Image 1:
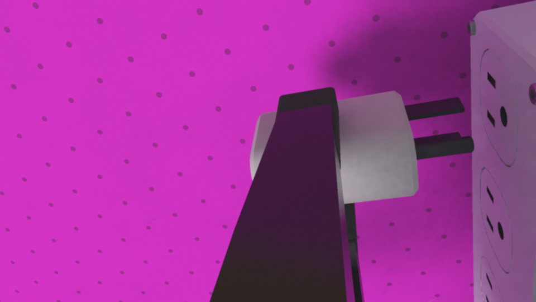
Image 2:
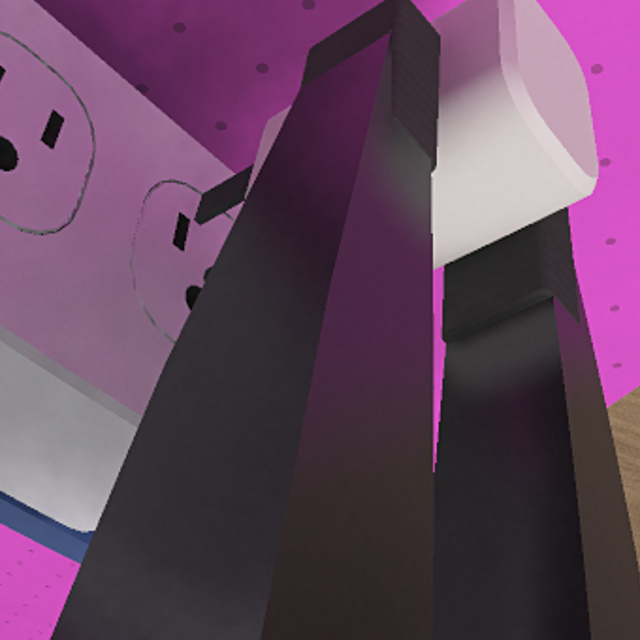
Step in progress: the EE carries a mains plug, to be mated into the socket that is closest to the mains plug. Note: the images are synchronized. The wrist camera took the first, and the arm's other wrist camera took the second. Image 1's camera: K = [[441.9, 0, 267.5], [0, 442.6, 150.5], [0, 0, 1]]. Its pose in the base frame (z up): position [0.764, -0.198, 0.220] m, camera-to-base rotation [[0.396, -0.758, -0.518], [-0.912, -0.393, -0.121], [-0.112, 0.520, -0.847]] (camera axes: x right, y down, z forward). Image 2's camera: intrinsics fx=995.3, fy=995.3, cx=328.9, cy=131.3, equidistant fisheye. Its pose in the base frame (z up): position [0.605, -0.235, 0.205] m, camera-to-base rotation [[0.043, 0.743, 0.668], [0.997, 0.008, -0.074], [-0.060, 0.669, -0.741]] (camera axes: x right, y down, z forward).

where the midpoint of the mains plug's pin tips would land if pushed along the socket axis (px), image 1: (500, 127)
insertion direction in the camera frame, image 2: [-0.77, 0.44, 0.46]
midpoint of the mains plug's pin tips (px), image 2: (219, 256)
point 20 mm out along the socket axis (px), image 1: (424, 118)
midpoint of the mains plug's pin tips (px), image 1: (466, 131)
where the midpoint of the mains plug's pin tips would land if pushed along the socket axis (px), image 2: (180, 277)
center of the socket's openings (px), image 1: (496, 107)

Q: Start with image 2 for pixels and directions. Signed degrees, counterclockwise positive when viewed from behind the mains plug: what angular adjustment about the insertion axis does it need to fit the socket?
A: +5

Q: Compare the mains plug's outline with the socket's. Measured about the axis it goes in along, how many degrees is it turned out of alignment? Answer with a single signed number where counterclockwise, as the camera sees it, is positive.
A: -5 degrees
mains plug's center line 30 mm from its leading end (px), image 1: (362, 147)

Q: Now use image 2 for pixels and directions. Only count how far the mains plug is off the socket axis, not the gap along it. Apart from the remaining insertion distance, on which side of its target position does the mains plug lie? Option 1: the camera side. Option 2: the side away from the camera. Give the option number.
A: 1

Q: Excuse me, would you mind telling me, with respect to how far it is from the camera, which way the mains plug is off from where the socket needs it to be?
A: Too near the camera
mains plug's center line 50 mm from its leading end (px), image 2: (482, 116)
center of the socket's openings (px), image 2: (203, 274)

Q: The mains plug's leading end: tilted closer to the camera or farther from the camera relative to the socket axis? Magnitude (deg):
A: 0°

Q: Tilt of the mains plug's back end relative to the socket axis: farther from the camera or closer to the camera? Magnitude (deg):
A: 0°
